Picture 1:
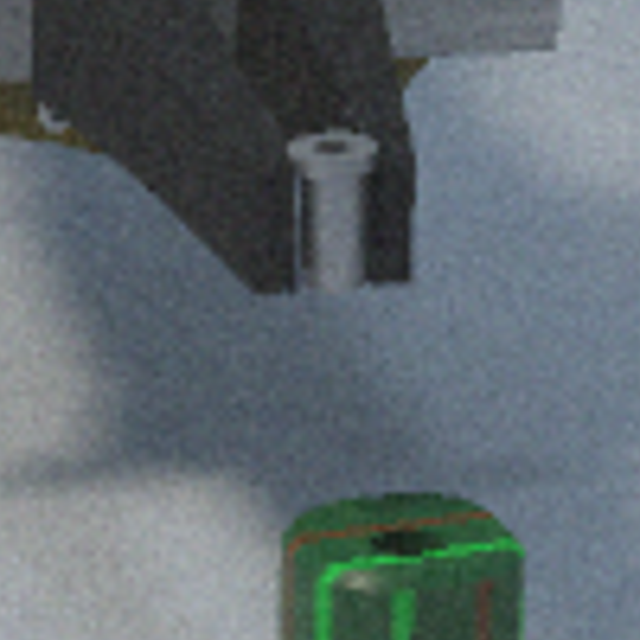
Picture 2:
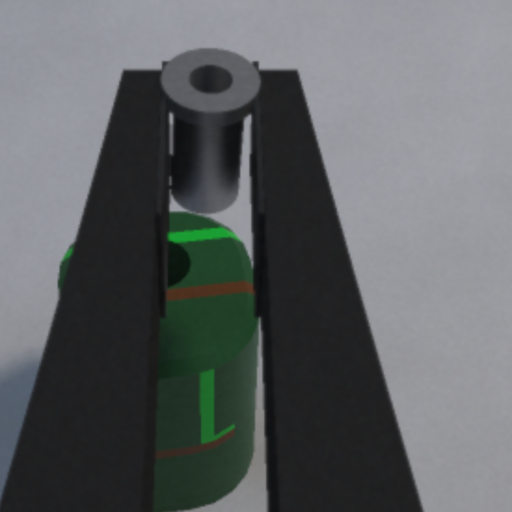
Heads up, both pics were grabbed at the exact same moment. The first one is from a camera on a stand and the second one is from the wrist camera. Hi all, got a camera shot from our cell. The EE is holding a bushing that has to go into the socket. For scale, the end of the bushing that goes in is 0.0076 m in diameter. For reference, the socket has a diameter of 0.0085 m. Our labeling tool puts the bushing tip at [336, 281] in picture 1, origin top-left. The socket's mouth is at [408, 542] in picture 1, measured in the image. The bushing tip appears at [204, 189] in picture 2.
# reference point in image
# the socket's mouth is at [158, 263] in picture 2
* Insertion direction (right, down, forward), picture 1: [-0.03, 0.98, 0.22]
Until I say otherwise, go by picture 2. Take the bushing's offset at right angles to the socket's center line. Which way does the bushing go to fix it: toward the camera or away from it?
Away from the camera, 12.3 mm.
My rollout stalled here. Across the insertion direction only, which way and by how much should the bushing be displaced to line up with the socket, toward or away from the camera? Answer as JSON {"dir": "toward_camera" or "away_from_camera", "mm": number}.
{"dir": "away_from_camera", "mm": 12.3}
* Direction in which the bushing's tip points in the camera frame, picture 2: [-0.04, 0.75, 0.66]
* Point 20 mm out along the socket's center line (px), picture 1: [410, 375]
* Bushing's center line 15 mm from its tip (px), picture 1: [332, 157]
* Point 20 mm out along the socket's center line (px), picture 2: [154, 159]
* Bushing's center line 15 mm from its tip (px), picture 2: [210, 88]
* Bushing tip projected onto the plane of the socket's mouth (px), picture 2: [205, 337]
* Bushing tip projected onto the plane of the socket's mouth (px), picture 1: [334, 509]
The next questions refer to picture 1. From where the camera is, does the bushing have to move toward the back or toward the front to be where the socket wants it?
front
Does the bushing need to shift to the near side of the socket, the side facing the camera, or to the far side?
near
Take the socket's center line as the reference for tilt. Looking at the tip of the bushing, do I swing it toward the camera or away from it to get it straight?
Toward
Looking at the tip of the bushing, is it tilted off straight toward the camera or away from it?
Away
